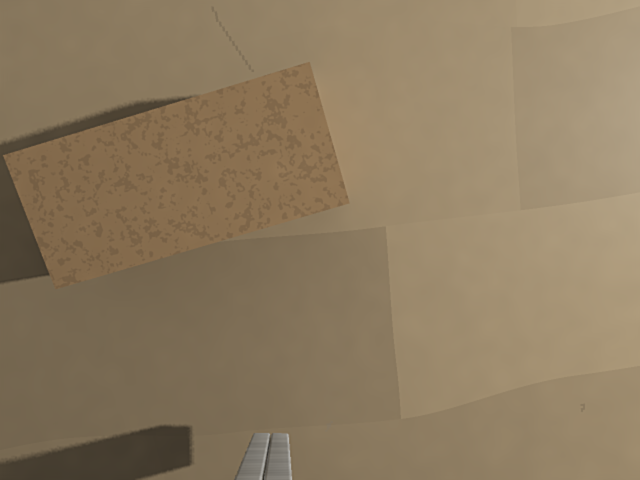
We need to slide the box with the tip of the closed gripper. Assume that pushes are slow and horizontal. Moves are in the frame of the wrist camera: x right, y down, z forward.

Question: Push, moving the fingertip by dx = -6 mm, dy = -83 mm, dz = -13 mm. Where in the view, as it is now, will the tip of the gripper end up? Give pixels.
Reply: (238, 89)

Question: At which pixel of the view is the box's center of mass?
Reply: (193, 178)

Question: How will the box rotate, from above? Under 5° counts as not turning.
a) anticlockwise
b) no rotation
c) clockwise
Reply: a
